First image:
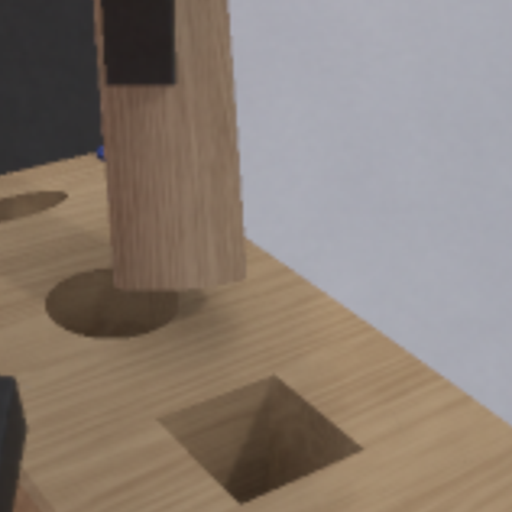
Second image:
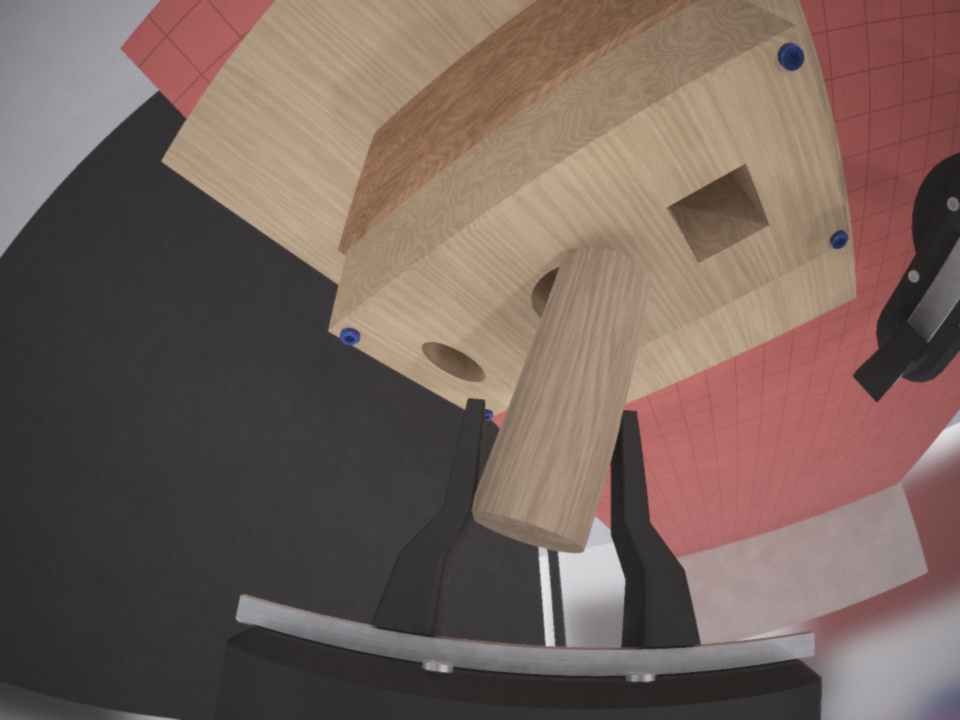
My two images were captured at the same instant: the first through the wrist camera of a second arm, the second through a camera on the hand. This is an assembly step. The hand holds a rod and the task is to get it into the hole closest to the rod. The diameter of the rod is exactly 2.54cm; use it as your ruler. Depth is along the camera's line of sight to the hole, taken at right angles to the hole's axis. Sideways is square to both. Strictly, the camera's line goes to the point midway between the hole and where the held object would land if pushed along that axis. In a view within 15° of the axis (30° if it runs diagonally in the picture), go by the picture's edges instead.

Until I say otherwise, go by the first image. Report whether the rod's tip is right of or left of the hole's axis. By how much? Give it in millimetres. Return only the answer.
right, 13.2 mm
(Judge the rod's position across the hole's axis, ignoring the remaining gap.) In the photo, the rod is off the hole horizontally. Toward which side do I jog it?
The left side
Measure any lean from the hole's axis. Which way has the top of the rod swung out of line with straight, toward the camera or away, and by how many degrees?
Away from the camera, 23°
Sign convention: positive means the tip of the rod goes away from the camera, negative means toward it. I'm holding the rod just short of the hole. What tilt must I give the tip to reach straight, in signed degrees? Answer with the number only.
23
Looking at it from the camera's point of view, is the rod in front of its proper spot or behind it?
front
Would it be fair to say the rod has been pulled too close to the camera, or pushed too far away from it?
pulled
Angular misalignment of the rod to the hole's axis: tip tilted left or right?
right
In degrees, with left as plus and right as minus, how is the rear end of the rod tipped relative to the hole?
+4°
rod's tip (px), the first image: (180, 281)
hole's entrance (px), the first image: (112, 301)
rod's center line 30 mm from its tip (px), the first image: (169, 123)
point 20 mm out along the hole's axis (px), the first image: (111, 212)
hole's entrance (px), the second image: (575, 296)
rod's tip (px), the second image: (603, 282)
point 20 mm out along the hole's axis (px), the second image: (587, 348)
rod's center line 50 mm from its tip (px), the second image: (553, 451)
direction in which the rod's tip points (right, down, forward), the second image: [0.35, -0.82, 0.45]
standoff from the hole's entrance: 8.6 mm
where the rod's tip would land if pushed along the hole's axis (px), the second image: (597, 261)
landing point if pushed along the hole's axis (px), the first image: (179, 318)
